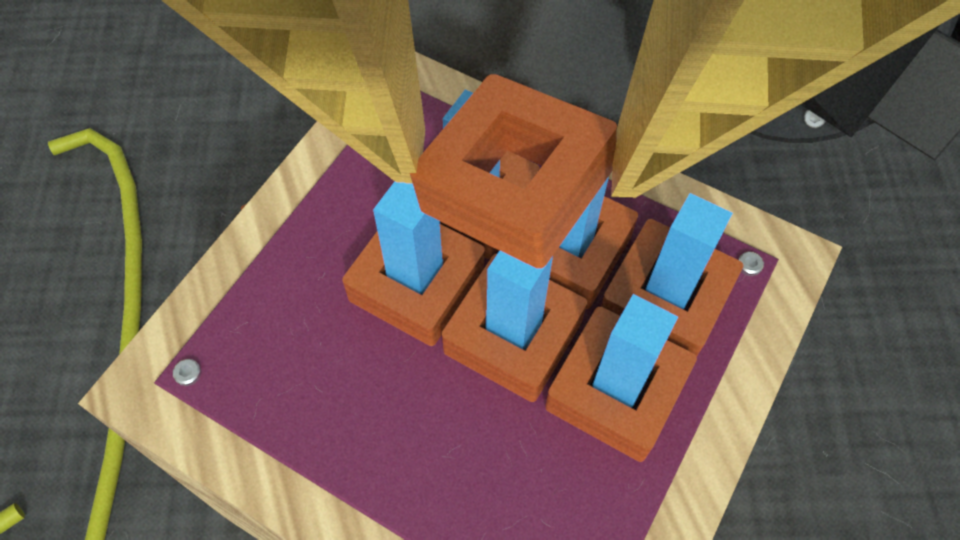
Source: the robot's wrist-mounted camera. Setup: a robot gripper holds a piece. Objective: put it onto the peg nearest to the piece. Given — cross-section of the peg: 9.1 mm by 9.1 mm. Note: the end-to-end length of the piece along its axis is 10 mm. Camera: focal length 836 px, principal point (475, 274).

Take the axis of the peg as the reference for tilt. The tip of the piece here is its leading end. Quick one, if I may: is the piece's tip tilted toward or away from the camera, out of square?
Toward

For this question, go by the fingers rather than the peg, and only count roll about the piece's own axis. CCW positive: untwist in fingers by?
+29°

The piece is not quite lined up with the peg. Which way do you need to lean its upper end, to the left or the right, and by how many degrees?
To the right, 7°

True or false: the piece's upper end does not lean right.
true

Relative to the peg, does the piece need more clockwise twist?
No.

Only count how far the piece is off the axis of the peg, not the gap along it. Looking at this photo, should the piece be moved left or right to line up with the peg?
It should be moved right.
